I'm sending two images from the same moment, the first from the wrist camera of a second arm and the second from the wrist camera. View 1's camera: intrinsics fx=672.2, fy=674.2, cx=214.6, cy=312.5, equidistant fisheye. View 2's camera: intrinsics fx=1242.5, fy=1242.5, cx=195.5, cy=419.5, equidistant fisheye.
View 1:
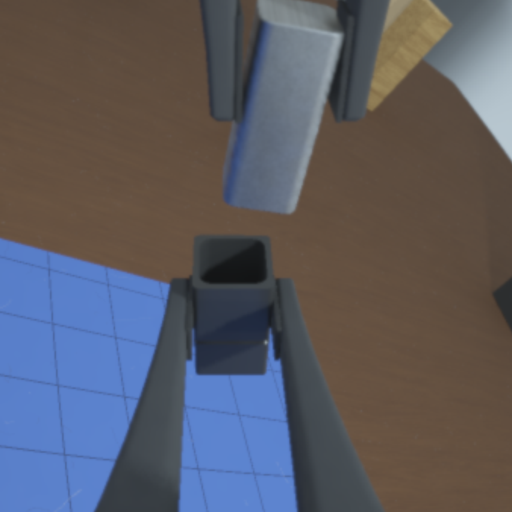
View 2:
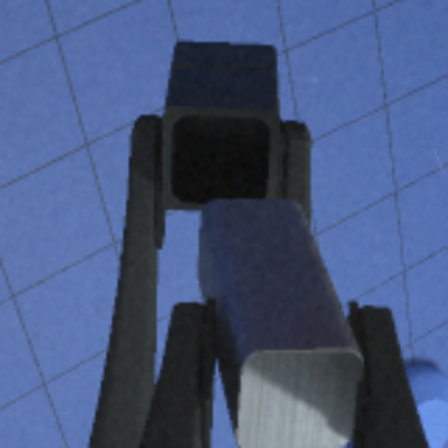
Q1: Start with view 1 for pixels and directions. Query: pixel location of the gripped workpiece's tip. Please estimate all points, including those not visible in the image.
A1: (258, 189)
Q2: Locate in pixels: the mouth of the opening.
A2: (232, 260)
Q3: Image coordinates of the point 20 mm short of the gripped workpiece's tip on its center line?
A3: (278, 103)
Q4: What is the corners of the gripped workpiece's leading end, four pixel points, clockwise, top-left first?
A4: (223, 164), (290, 174), (295, 216), (222, 205)
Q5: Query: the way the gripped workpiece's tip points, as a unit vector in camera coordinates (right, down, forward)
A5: [-0.15, 0.68, 0.71]
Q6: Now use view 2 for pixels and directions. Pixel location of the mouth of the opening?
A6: (220, 161)
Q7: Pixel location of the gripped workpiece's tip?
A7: (249, 243)
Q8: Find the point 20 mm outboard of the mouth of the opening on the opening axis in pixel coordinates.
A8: (216, 220)
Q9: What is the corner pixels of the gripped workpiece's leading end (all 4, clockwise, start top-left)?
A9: (200, 198), (304, 197), (295, 287), (196, 288)
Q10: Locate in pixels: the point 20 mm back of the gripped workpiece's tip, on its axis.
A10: (272, 318)
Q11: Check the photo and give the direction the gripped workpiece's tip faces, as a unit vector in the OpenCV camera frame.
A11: [-0.12, -0.60, 0.79]
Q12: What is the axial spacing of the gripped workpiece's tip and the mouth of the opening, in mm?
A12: 21.8 mm
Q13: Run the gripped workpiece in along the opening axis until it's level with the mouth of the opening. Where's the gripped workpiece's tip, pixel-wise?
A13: (249, 177)
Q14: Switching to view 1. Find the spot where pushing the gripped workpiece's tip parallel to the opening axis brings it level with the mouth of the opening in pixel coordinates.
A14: (254, 268)
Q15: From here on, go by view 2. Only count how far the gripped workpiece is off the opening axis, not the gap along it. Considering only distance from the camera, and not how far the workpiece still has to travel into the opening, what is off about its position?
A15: It is too far from the camera
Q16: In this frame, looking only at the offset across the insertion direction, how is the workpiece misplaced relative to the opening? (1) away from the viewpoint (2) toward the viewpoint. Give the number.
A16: 1
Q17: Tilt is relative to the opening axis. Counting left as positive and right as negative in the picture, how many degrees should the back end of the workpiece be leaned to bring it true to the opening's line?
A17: 8.9°
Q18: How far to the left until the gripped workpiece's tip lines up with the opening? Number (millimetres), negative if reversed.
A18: 4.7
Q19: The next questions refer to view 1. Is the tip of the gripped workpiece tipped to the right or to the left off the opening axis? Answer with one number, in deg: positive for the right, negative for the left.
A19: -8.8
